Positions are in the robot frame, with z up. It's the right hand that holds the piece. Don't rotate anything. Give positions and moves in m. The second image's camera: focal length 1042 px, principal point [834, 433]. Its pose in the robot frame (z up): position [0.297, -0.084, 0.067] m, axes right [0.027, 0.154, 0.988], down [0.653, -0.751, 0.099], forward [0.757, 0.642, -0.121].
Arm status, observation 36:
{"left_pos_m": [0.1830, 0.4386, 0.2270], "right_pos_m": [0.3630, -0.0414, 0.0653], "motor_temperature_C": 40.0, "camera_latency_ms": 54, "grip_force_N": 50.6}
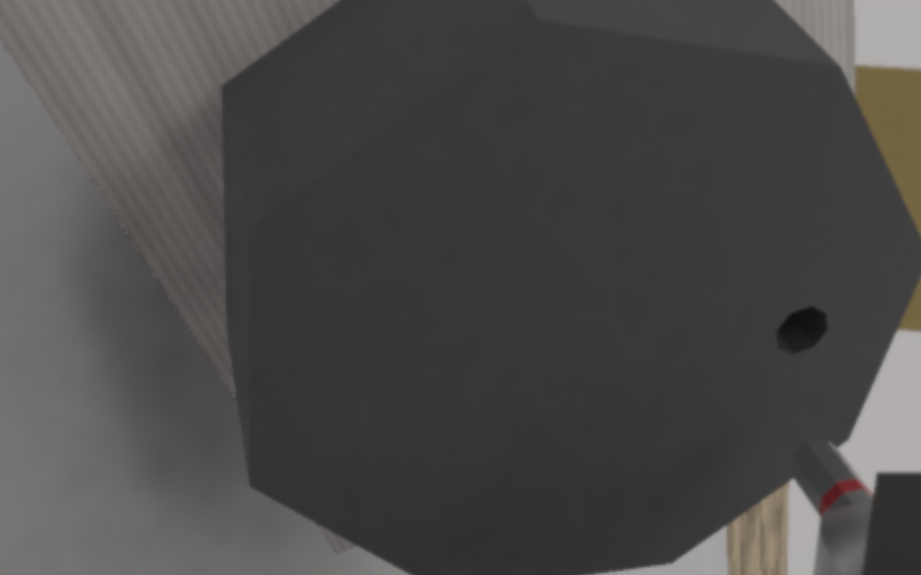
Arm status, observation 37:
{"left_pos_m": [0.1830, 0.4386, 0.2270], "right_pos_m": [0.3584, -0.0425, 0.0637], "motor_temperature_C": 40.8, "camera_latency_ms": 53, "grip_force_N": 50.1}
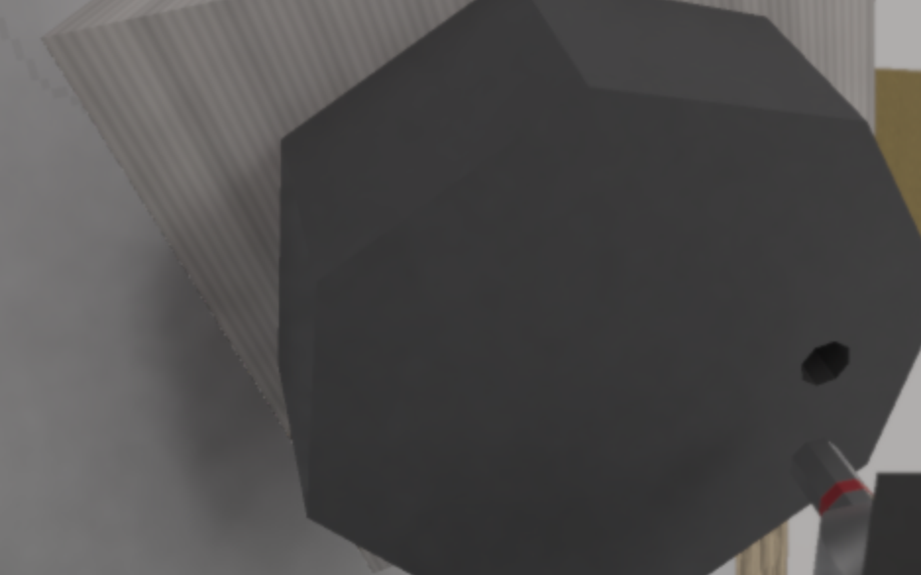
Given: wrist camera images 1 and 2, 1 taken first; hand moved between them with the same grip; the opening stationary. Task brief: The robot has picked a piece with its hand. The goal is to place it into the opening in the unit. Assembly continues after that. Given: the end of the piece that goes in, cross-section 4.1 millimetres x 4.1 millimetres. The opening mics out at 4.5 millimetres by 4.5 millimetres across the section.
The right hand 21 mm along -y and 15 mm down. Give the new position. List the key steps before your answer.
Now at [0.3584, -0.0425, 0.0637]
Move by [0.0000, -0.0210, -0.0150]
x: 0.3584 + 0.0000 = 0.3584
y: -0.0425 - 0.0210 = -0.0635
z: 0.0637 - 0.0150 = 0.0487
So: [0.3584, -0.0635, 0.0487]
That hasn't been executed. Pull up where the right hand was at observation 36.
[0.3630, -0.0414, 0.0653]
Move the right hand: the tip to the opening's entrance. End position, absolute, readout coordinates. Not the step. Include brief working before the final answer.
Now at [0.3584, -0.0425, 0.0637]
Move by [-0.0023, 0.0087, -0.0003]
x: 0.3584 - 0.0023 = 0.3561
y: -0.0425 + 0.0087 = -0.0338
z: 0.0637 - 0.0003 = 0.0634
So: [0.3561, -0.0338, 0.0634]
